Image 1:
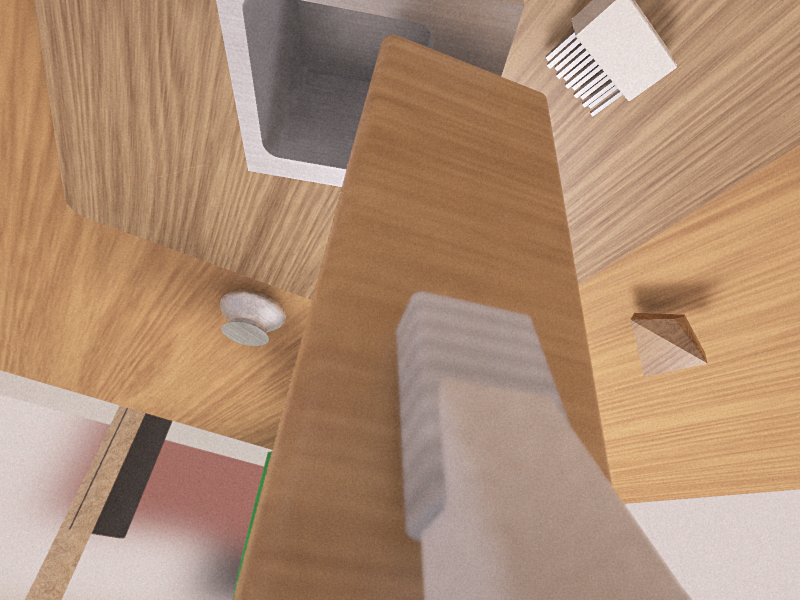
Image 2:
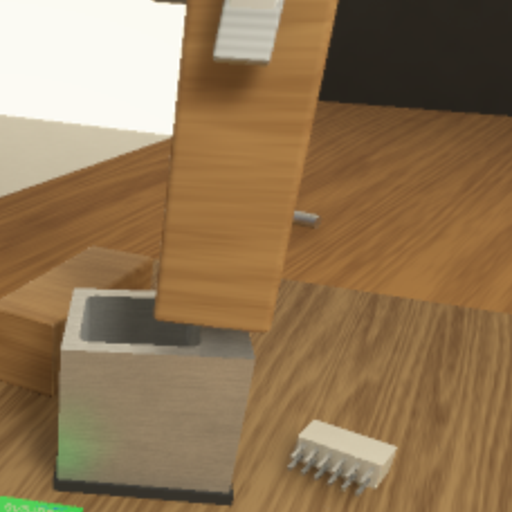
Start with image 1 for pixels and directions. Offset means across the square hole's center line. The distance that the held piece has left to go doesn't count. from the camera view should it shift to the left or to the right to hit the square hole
to the left
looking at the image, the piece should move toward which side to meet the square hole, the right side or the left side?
the left side
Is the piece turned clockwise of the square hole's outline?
Yes.
